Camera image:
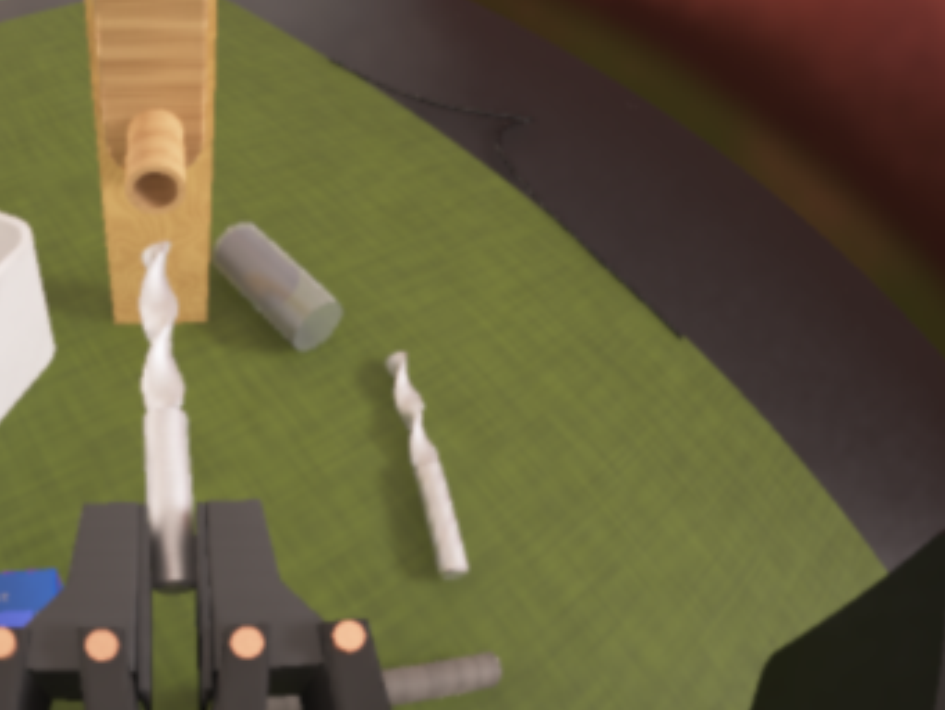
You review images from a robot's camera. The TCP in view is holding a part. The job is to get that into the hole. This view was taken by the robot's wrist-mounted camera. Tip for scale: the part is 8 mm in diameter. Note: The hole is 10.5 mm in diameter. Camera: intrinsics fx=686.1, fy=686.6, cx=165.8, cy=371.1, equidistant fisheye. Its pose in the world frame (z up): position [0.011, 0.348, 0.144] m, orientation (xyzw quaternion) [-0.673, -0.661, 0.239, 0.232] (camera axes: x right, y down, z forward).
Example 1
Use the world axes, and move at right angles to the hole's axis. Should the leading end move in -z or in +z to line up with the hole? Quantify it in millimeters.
7.9 mm +z
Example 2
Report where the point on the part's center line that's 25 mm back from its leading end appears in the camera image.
[161, 341]
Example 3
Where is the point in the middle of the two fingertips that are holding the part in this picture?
[172, 532]
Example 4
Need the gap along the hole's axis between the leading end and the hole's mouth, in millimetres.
12.3
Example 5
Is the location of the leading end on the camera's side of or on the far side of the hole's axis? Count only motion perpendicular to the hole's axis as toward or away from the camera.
Far side
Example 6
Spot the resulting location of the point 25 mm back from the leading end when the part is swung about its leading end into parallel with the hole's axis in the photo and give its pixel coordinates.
[156, 332]
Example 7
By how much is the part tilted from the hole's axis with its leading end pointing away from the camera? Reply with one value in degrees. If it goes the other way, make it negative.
-7
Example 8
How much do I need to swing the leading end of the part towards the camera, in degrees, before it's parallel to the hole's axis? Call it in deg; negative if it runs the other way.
-7
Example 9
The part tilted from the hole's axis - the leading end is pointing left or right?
Left
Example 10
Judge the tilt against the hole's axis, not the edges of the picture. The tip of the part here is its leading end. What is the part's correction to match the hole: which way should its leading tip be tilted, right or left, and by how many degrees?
Right, 2 degrees
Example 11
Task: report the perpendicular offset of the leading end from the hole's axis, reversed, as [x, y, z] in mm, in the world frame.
[0.0, 0.1, 7.9]
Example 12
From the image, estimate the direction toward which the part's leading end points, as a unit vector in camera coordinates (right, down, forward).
[-0.05, -0.85, 0.53]
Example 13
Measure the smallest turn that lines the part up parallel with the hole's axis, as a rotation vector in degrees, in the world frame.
[0, -7, -2]
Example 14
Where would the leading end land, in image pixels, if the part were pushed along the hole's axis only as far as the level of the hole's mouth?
[155, 217]
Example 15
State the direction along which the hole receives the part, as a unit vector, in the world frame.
[-1.00, 0.00, 0.00]
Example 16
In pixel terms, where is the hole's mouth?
[155, 190]
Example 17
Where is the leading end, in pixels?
[156, 250]
